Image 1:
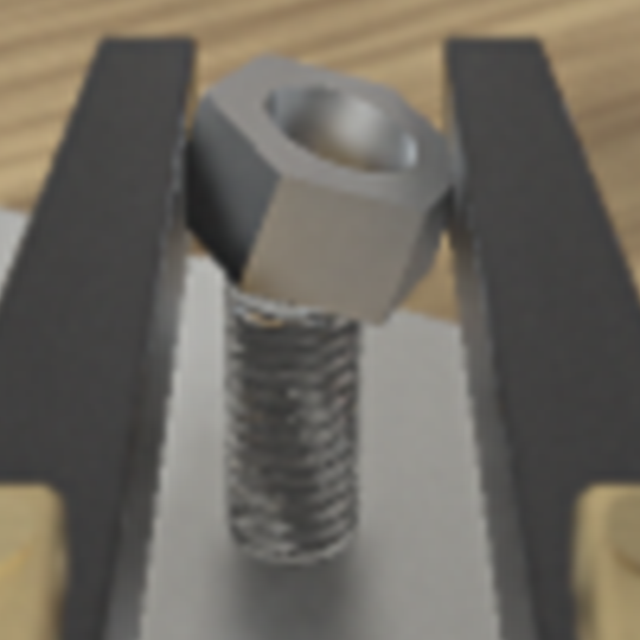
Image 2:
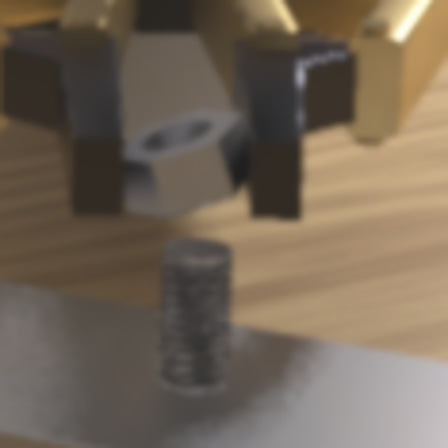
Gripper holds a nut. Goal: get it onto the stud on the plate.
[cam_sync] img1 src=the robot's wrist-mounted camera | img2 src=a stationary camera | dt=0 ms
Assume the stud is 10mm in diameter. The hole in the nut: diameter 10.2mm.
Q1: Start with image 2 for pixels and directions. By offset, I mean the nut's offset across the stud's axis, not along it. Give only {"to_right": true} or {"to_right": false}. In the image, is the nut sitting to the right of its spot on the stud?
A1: {"to_right": false}

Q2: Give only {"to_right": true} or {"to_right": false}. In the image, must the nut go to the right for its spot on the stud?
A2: {"to_right": true}

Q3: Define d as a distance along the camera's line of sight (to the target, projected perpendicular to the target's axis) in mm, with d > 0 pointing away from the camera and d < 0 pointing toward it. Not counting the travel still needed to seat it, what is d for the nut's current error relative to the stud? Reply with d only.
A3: 5.5

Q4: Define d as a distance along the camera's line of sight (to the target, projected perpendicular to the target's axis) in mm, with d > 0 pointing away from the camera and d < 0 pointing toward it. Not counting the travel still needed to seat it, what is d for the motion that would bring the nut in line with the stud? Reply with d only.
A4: -5.5

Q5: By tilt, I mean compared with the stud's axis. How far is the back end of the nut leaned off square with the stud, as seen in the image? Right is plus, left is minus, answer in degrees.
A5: -19.0°
